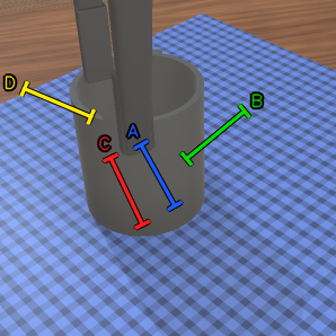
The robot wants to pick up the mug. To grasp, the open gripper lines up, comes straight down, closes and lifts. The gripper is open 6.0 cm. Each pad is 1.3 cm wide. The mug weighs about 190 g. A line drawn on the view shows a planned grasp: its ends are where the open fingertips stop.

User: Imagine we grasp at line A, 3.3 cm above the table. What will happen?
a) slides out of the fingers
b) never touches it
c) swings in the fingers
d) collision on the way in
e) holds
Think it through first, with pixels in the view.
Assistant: Open fingertips: [141, 144] and [174, 205]
Way in: clear.
The fingers overlap it by 4.8 cm from their tips.
Width at the pads: 0.3 cm
Once gripped, the pads press on it about 10° from head-on.
Weight: about 190 g
Center of mass: [143, 144], 4.1 cm horizontally from the middle of where it's gripped
The pads can hold that.
Answer: e
